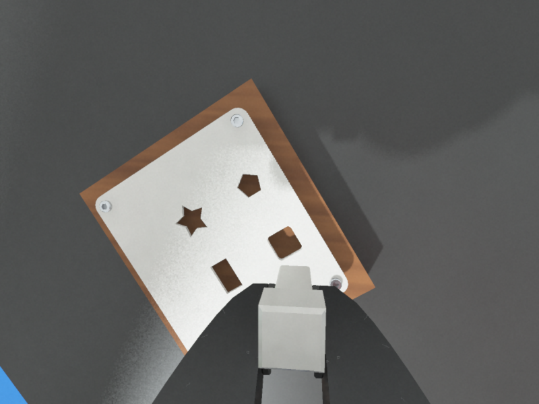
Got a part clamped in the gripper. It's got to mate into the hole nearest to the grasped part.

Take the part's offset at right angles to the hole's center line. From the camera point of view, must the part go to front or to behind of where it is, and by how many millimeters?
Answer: To front, 5 mm
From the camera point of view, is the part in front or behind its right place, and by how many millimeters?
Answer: Behind, 5 mm
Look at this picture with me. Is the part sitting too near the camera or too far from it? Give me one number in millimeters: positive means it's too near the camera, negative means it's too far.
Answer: -5 mm
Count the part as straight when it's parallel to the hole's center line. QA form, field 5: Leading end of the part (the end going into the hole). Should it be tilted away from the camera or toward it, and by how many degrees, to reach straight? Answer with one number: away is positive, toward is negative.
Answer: -2°
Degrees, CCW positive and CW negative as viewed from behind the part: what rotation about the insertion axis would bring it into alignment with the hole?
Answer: 31°
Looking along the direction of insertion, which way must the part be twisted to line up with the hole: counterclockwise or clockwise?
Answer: counterclockwise
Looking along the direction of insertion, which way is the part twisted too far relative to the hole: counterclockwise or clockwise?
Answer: clockwise
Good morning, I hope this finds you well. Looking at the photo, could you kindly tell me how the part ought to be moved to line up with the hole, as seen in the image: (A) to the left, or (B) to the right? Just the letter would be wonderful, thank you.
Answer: A
